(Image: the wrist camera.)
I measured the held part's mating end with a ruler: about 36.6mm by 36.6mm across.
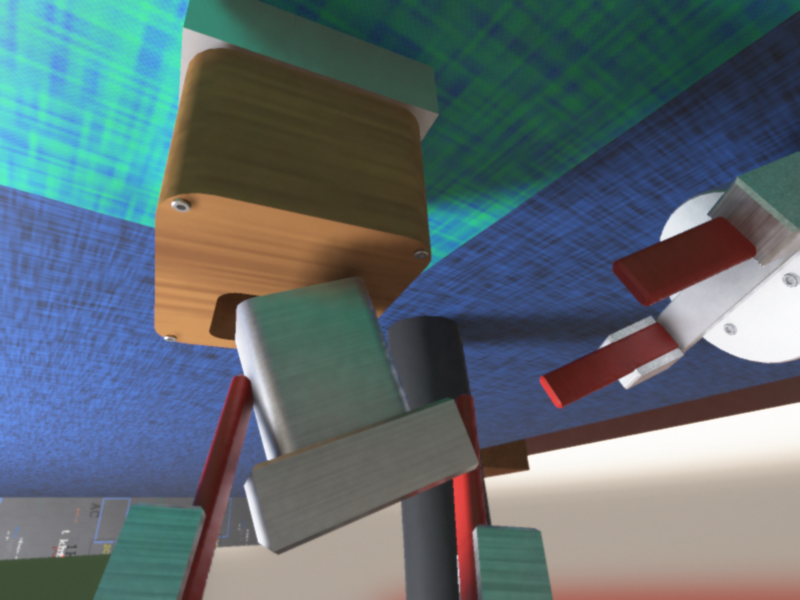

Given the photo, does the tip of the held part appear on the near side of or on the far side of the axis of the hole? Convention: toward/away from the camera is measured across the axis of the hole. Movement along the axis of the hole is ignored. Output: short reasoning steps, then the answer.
Tip at (297, 311), hole at (272, 323)
Gap along the axis ≈ 7.8 mm
Pushed straight in, it lands at (298, 289)
Its miss has a component of 35.4 px to the near side
Scale that way ≈ 1.28 px/mm
Offset = 35.4 / 1.28 = 27.7 mm
=> near side

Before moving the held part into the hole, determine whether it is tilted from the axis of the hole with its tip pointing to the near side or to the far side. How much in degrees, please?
4° to the near side

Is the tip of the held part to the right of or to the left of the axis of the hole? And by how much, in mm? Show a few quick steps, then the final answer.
Tip at (297, 311), hole at (272, 323)
Gap along the axis ≈ 7.8 mm
Pushed straight in, it lands at (298, 289)
Its miss has a component of 23.5 px right
Scale that way ≈ 3.06 px/mm
Offset = 23.5 / 3.06 = 7.7 mm
=> 7.7 mm right

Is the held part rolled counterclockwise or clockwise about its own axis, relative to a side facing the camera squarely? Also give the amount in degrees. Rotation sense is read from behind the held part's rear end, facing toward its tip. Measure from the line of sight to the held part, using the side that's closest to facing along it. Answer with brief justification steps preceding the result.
Across its tip, its midline runs from (236, 325) to (352, 299)
Square to the camera, that would run from (237, 330) to (354, 294)
So it's rolled about 13° clockwise
=> 13° clockwise

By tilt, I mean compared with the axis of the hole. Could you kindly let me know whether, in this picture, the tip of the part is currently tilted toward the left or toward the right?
The tip is tilted toward the left.

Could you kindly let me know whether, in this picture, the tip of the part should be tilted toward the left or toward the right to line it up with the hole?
The tip should be tilted toward the right.

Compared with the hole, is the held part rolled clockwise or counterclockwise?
counterclockwise

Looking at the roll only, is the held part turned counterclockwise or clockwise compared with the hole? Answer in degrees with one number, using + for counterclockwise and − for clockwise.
7

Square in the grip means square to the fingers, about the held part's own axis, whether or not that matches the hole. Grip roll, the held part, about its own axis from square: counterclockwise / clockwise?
clockwise
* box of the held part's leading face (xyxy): [235, 274, 366, 345]
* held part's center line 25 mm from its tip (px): (321, 389)
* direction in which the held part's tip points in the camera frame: [-0.35, -0.89, 0.29]
